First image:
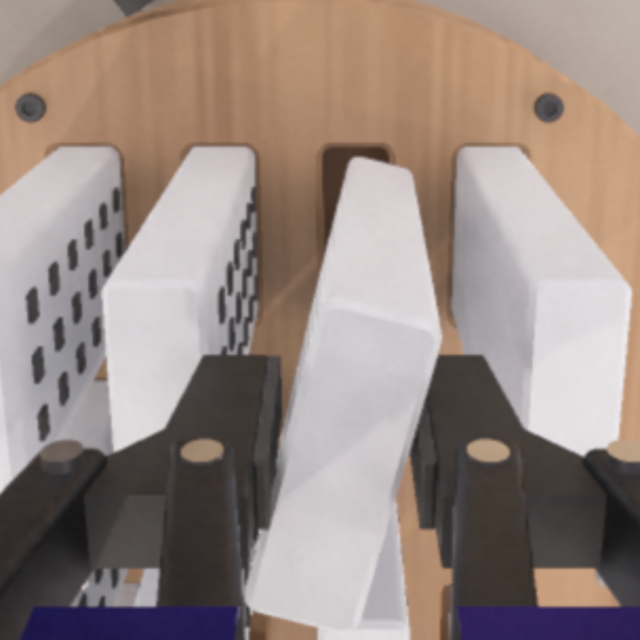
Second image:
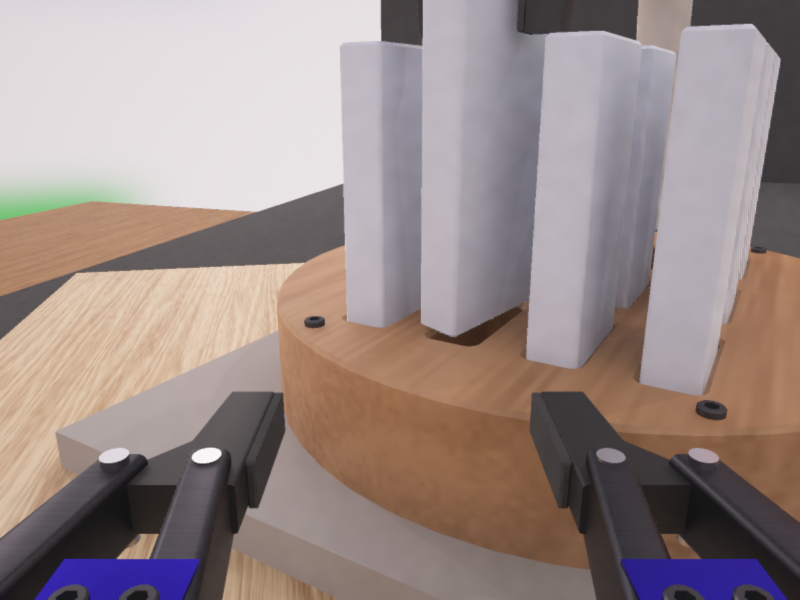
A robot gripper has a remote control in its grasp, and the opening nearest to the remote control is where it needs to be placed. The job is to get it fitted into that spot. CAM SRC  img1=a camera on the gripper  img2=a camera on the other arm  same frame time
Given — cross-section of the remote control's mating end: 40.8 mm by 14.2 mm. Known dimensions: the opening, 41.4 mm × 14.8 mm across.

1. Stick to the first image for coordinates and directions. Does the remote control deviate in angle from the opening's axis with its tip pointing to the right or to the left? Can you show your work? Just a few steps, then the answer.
Tip at [359, 250]
50 mm back along its center line: [353, 321]
If it were straight, that would be at [366, 344]
The difference has a component of 11.4 px to the left
At about 5.84 px/mm, that's 11.4 / 5.84 = 2.0 mm
Its tail end leans asin(2.0 / 50) = 2° that way, so its tip points to the right
Answer: Right
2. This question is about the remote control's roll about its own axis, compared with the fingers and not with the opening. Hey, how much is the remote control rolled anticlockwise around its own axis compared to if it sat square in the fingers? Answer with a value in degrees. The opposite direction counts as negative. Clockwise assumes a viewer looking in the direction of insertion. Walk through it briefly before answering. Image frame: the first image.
Across its tip, its midline runs from [332, 243] to [386, 257]
Square in the fingers, that would run from [331, 250] to [387, 250]
So it's rolled about 14° clockwise
Answer: -14
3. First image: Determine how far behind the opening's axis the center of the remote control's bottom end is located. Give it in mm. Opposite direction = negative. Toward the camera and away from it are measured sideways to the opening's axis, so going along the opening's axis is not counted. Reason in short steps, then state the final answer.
The first image: tip at [359, 250], opening at [355, 238]
The second image: tip at [479, 311], opening at [478, 319]
Let g be the gap along the axis, d the offset away from the first image's camera, and s the offset to the right in the first image
s ≈ 0.8 mm
In the first image it looks 2.6 mm out along the axis: 0.32 g + 0.95 d - 0.01 s = 2.6
In the second image it looks 2.5 mm out along the axis: 0.94 g + 0.32 d + 0.11 s = 2.5
Solving: g = 1.8 mm, d = 2.1 mm
Answer: 2.1
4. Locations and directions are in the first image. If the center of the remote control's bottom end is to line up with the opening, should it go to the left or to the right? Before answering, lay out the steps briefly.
Tip at [359, 250], opening at [355, 238]
Gap along the axis ≈ 1.9 mm
Pushed straight in, it lands at [359, 247]
Its miss has a component of 3.4 px to the right
Scale that way ≈ 4.49 px/mm
Offset = 3.4 / 4.49 = 0.8 mm
Answer: Left
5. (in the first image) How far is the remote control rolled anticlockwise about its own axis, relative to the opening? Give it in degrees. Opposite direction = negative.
-14
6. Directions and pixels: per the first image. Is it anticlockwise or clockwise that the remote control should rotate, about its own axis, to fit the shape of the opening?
Anticlockwise
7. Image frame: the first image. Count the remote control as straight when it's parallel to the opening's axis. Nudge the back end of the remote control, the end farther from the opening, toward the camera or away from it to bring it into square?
Away from it
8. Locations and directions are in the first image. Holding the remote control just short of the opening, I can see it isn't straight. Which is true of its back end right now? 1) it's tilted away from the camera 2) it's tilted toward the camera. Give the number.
2
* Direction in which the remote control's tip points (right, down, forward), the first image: [0.04, -0.20, 0.98]
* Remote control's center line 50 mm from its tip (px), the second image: [486, 150]
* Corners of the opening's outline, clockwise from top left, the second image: [425, 336], [484, 298], [525, 305], [472, 345]
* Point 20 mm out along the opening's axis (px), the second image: [481, 257]
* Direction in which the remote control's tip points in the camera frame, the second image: [0.00, 0.92, 0.39]
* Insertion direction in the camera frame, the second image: [0.00, 0.95, 0.30]
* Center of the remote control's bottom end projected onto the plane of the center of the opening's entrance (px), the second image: [478, 317]
